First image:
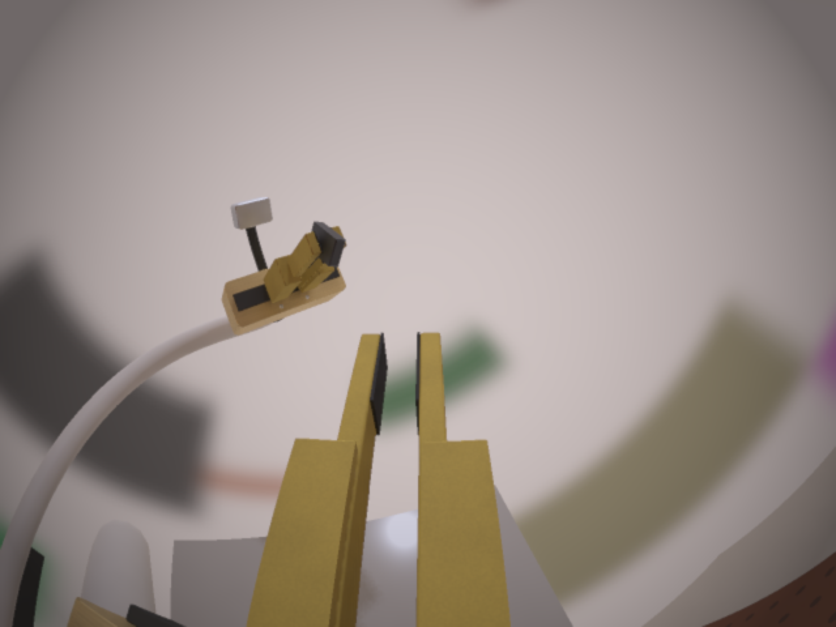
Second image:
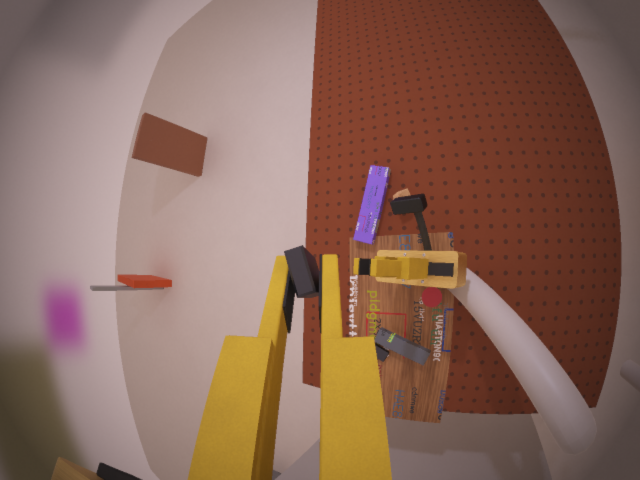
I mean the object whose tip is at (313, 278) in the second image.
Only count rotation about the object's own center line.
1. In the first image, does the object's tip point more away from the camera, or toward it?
Toward
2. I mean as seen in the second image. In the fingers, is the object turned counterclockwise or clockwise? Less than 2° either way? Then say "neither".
Counterclockwise
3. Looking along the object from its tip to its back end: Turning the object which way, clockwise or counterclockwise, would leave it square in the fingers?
Counterclockwise
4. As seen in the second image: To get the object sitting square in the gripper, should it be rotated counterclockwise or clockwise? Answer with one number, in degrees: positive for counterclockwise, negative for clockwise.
-16.0
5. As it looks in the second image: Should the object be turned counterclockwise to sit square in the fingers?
No
